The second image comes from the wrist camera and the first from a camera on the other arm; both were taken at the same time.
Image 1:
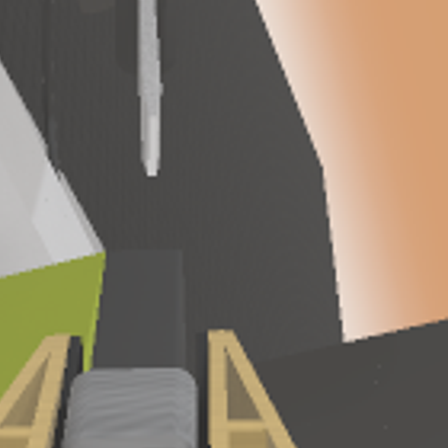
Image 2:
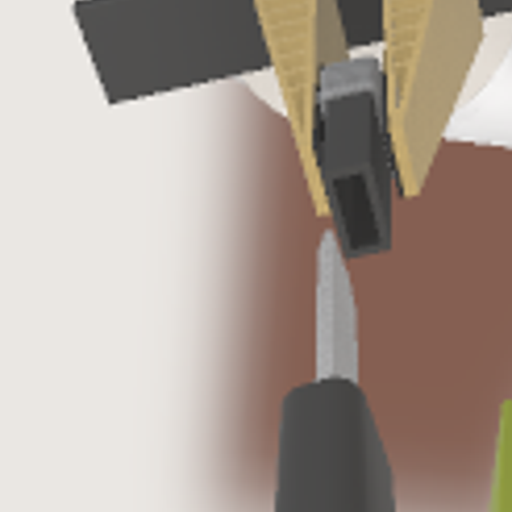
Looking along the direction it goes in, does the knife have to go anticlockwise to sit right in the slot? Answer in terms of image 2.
No
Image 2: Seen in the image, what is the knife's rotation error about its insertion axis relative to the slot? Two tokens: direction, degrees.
anticlockwise 3
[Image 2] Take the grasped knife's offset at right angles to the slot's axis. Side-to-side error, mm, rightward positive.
-2.8 mm
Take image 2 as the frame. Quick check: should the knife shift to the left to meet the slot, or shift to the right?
It should shift to the right.
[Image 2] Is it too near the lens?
Yes
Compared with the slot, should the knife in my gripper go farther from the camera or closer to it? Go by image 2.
It should go farther from the camera.
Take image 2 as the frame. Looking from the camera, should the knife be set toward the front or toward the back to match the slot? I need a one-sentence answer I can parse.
It should be set toward the back.
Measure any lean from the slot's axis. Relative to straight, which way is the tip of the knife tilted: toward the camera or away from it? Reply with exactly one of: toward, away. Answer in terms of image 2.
away
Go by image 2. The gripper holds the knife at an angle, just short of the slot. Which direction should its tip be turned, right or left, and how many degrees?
Right, 2 degrees
